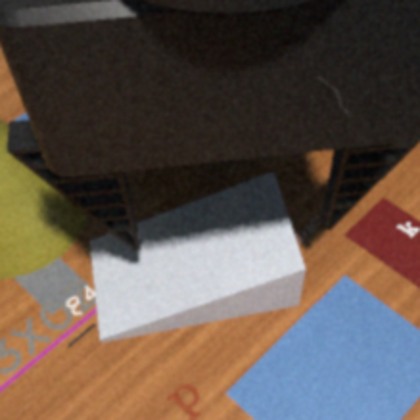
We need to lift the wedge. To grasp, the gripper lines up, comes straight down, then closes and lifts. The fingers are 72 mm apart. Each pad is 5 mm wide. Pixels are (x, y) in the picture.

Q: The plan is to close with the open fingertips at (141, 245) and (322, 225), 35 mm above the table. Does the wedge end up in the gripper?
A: No
